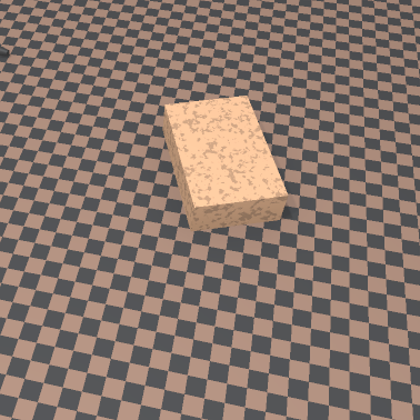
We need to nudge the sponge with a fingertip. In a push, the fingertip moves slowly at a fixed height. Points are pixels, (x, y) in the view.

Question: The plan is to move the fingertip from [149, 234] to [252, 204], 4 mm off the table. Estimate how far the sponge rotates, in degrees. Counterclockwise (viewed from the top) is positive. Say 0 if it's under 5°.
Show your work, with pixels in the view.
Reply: In the view, it goes mostly right.
The center of mass is at [220, 160]. Projected to the push's height, it's at [218, 168].
The push's line passes below the center of mass.
Pushing right, below the center of mass, turns it counterclockwise.
Answer: 42
